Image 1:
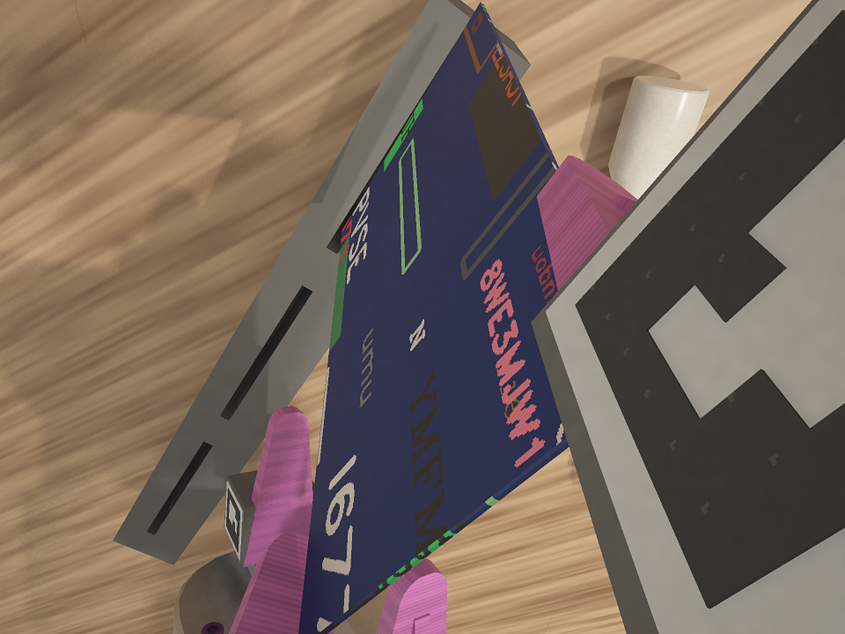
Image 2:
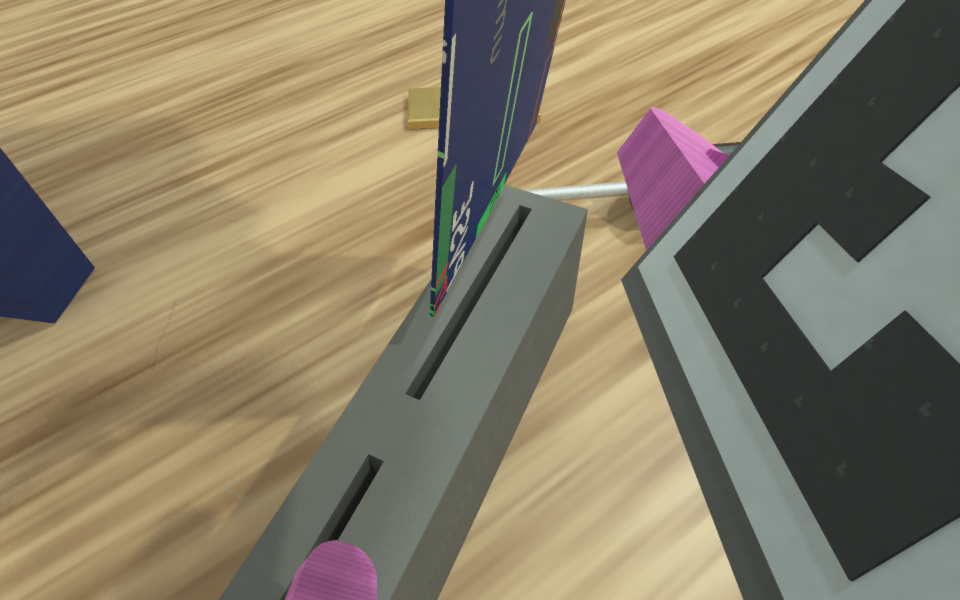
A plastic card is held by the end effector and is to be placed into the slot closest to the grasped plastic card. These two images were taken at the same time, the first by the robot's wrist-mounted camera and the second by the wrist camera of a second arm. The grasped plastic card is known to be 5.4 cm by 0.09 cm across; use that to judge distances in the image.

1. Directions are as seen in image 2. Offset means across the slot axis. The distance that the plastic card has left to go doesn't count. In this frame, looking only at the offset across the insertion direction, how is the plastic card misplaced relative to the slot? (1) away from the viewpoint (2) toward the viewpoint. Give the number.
1

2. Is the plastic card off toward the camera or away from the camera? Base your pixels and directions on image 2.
away from the camera

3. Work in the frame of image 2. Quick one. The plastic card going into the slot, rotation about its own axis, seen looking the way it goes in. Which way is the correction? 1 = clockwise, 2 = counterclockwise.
1

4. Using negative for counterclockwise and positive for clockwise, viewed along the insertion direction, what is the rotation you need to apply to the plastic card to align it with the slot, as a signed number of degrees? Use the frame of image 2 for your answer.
+2°

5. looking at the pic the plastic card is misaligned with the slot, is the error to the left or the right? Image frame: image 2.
to the right

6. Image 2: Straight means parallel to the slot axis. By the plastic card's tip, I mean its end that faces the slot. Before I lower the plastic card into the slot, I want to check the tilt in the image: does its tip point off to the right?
No

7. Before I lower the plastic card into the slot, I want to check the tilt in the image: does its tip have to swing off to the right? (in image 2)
Yes

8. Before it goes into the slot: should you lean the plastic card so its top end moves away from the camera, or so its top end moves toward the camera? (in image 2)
away

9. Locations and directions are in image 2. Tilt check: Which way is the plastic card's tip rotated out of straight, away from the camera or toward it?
The tip is rotated 10° away from the camera.

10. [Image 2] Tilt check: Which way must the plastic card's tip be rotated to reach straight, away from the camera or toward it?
The tip must be rotated 10° toward the camera.
